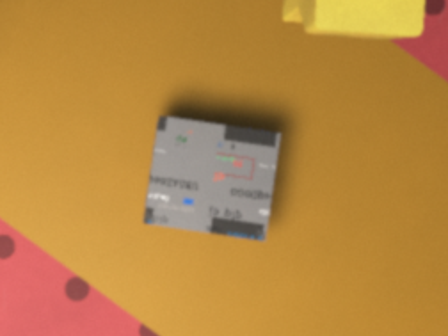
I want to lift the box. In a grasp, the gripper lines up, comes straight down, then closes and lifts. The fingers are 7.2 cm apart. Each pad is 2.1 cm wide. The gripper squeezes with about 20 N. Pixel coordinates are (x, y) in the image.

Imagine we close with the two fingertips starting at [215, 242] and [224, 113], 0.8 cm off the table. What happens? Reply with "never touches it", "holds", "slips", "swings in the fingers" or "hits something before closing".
holds
